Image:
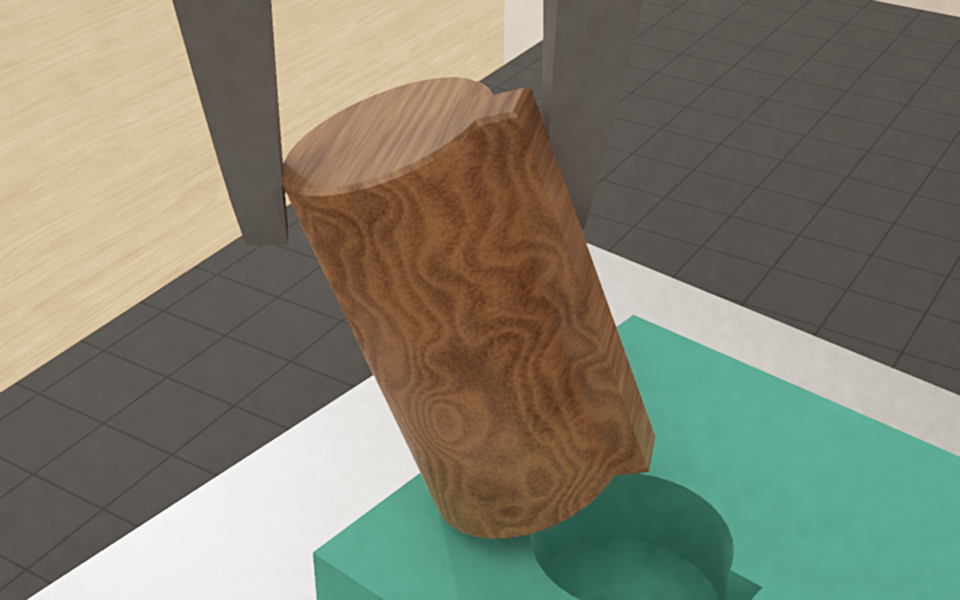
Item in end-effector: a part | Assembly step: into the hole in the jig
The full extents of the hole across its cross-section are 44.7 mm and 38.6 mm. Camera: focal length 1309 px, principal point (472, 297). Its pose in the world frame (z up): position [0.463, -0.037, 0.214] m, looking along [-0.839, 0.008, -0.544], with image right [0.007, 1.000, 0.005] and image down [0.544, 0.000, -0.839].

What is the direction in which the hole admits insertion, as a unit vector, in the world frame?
[0.00, 0.00, -1.00]
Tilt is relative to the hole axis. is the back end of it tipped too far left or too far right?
left
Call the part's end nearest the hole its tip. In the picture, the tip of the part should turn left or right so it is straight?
left
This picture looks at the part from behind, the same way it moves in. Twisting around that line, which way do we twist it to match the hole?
Clockwise.
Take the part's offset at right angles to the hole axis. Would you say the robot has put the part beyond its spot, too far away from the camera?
Yes
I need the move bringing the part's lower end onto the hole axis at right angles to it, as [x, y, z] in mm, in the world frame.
[12.1, 19.3, 0.0]
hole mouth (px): (631, 538)
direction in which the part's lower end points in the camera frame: [0.34, 0.81, 0.48]
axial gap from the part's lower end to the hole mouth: 6.4 mm
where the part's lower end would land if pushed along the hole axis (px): (527, 496)
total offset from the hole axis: 22.8 mm
